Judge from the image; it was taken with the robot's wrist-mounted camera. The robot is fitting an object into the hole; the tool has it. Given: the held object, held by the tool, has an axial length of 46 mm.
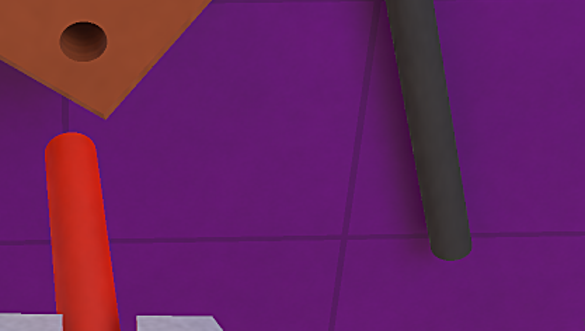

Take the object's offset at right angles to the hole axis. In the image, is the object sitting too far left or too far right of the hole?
Left
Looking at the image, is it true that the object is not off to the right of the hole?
Yes
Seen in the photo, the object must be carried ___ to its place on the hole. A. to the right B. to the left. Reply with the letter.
A
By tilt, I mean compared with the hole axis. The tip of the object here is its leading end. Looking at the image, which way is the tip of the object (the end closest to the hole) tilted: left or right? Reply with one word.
left
